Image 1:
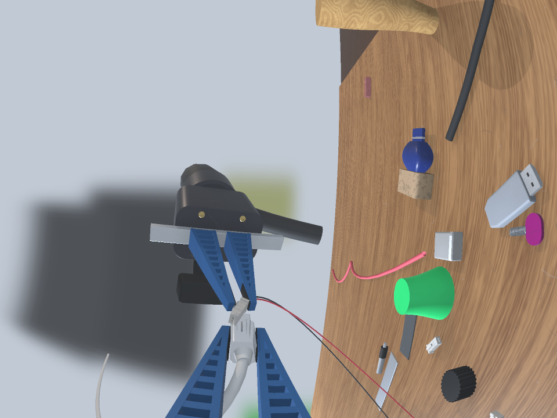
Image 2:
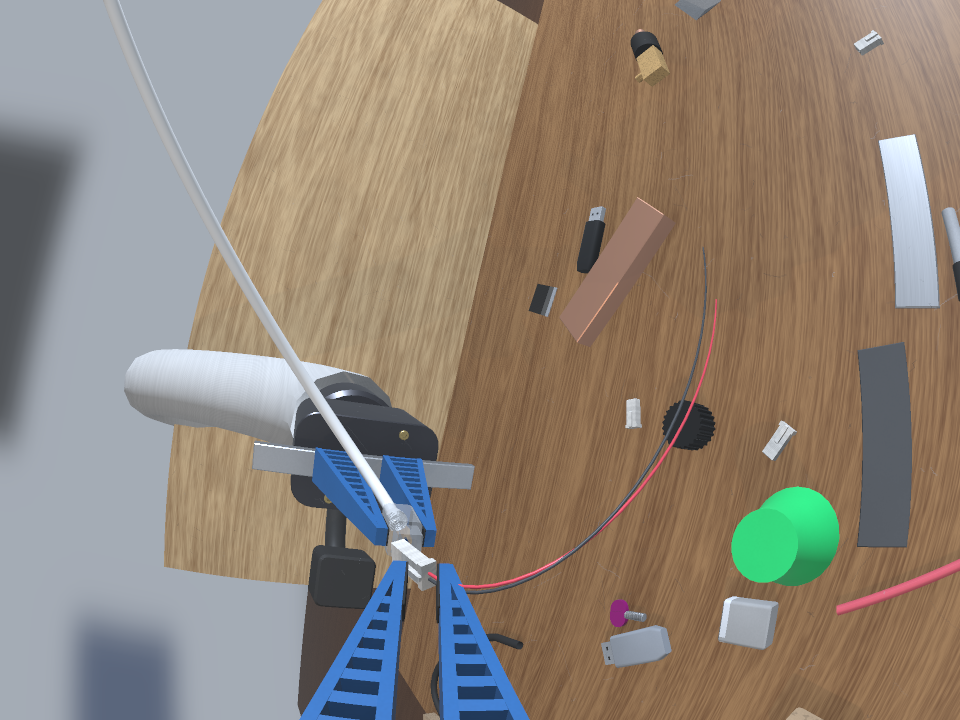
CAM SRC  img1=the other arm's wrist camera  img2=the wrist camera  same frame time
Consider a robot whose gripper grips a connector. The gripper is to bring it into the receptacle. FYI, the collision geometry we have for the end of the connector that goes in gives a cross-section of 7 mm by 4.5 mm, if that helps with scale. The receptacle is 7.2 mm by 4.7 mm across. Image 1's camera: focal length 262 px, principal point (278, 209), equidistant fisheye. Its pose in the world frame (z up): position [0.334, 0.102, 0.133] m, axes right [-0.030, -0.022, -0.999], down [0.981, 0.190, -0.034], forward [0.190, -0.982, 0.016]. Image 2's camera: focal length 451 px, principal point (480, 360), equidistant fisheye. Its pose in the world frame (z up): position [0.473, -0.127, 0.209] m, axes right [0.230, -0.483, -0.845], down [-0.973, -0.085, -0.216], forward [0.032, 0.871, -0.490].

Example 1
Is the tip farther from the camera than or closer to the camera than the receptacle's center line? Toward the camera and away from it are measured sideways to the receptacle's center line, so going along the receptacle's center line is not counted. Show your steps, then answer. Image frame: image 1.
Image 1: tip at (232, 319), receptacle at (241, 321)
Image 2: tip at (397, 550), receptacle at (408, 549)
Let g be the gap along the axis, d the offset away from image 1's camera, and s the offset to the right in image 1
s ≈ -4.5 mm
In image 1 it looks 1.2 mm out along the axis: 0.58 g - 0.81 d - 0.02 s = 1.2
In image 2 it looks -3.3 mm across the axis (right is positive): 0.51 d + 0.86 s = -3.3
Solving: g = 3.5 mm, d = 1.1 mm
So: farther
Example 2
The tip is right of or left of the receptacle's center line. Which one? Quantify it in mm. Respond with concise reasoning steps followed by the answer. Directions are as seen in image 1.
Tip at (232, 319), receptacle at (241, 321)
Gap along the axis ≈ 3.5 mm
Pushed straight in, it lands at (232, 323)
Its miss has a component of 8.8 px left
Scale that way ≈ 1.97 px/mm
Offset = 8.8 / 1.97 = 4.5 mm
So: 4.5 mm left
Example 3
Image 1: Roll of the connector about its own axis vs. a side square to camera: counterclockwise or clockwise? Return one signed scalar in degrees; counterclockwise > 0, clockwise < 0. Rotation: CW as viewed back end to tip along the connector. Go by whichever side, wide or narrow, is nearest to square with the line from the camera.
-14
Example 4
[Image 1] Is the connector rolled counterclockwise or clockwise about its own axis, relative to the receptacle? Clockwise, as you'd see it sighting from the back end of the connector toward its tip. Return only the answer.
counterclockwise
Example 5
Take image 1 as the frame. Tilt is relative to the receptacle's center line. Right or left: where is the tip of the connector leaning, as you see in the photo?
left
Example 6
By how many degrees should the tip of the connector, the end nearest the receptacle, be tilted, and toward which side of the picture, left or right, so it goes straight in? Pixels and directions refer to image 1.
22° to the right
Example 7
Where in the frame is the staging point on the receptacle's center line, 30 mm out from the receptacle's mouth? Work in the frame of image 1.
(240, 293)
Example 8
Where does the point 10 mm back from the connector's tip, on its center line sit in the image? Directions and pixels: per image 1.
(239, 310)
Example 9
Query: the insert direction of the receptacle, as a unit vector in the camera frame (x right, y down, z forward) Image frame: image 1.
[0.15, 0.19, -0.97]
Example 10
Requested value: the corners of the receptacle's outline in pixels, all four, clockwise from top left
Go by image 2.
(402, 539), (417, 539), (414, 559), (400, 559)
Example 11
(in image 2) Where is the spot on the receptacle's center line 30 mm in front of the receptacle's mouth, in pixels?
(431, 599)
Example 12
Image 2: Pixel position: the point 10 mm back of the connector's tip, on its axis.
(415, 565)
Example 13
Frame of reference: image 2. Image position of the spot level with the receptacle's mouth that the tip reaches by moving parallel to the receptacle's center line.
(395, 545)
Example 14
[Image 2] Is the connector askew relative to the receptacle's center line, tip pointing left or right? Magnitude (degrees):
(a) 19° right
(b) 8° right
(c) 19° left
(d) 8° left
c
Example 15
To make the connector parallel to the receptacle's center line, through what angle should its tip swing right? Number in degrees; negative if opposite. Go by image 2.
+19
